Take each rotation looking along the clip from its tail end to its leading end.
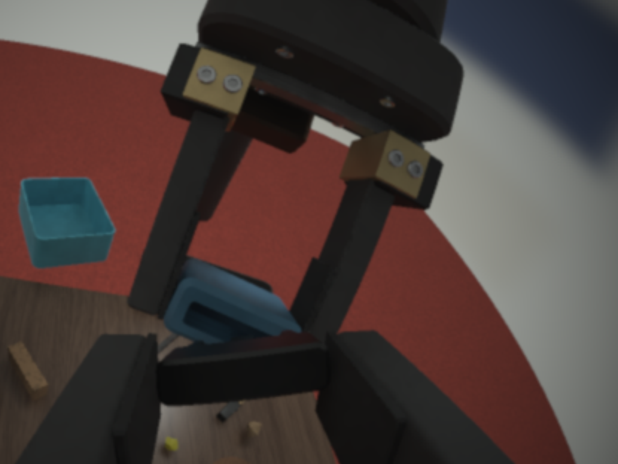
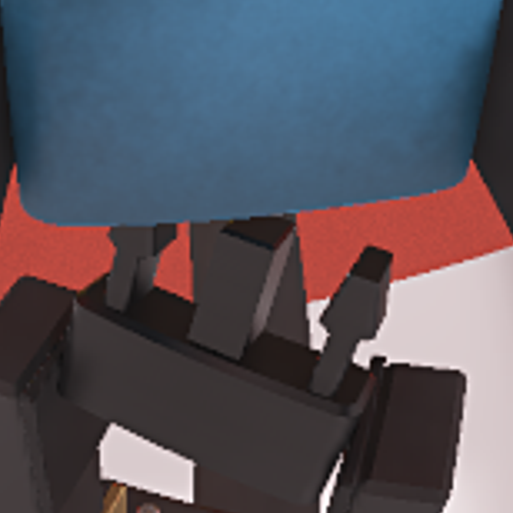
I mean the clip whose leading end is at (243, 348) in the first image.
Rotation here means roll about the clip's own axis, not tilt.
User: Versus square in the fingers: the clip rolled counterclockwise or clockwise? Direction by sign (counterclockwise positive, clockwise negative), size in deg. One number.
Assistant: 7
